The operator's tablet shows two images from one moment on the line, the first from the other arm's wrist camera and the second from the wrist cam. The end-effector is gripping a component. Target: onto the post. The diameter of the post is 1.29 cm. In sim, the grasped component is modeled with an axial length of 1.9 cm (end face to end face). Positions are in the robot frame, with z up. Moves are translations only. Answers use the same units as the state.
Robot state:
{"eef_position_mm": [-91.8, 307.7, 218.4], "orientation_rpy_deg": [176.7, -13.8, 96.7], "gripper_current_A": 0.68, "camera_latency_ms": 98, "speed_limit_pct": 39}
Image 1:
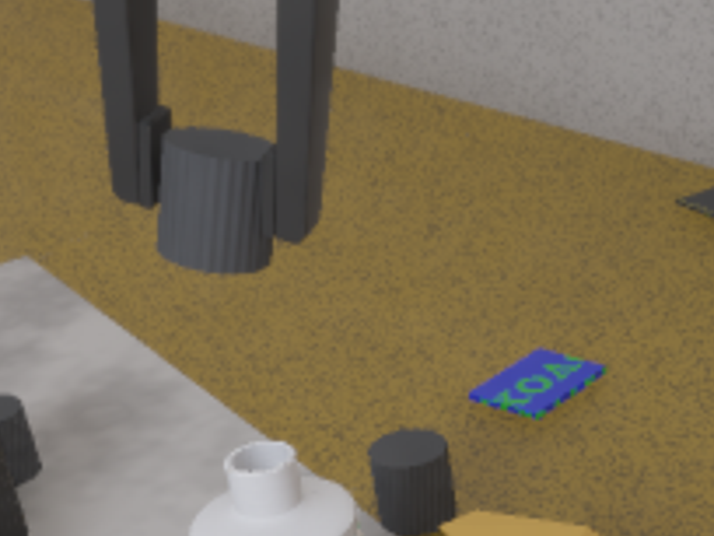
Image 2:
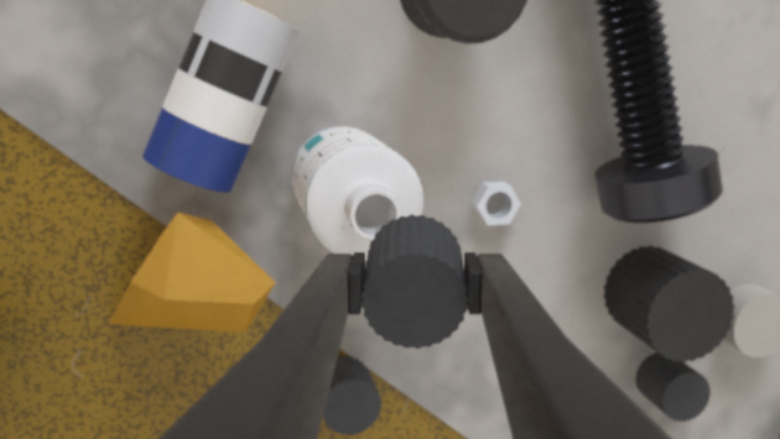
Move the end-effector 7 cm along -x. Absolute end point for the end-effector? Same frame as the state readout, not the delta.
[-161.8, 307.7, 218.4]
